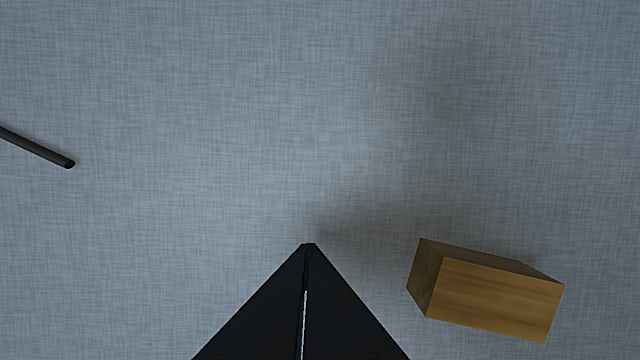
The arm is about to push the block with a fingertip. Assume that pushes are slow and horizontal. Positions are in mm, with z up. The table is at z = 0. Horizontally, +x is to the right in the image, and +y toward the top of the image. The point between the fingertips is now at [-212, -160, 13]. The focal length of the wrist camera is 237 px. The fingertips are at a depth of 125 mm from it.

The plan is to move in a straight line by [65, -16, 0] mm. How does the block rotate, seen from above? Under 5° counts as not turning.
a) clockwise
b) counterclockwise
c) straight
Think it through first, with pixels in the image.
The push goes from [308, 247] to [431, 276].
In the image, it goes mostly right.
The center of mass is at [477, 286].
The push's line passes through the center of mass.
Pushing right, through the center of mass, slides it with almost no turn.
Answer: c

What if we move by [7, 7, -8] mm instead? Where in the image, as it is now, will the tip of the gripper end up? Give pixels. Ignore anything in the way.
[321, 229]

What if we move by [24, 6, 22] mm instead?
[361, 253]
